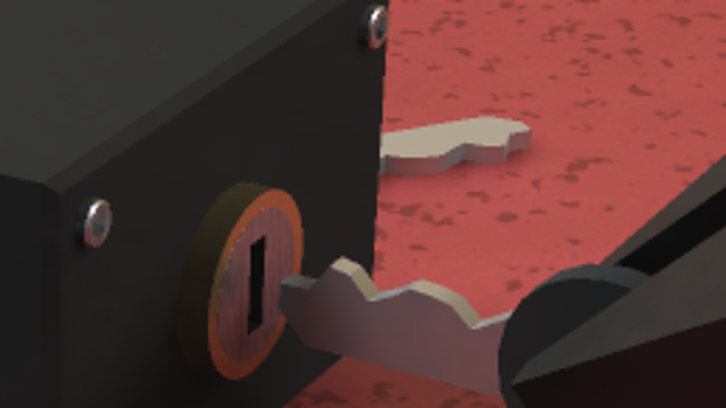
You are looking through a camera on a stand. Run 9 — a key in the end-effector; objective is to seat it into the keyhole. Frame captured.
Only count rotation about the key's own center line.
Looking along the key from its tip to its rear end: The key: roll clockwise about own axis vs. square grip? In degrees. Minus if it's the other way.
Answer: -14

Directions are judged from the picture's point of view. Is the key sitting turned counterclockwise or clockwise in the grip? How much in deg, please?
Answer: 14° clockwise

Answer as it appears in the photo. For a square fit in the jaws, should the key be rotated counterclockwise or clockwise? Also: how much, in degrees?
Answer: 14° counterclockwise

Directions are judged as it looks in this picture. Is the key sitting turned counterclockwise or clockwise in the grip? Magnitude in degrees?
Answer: 14° clockwise
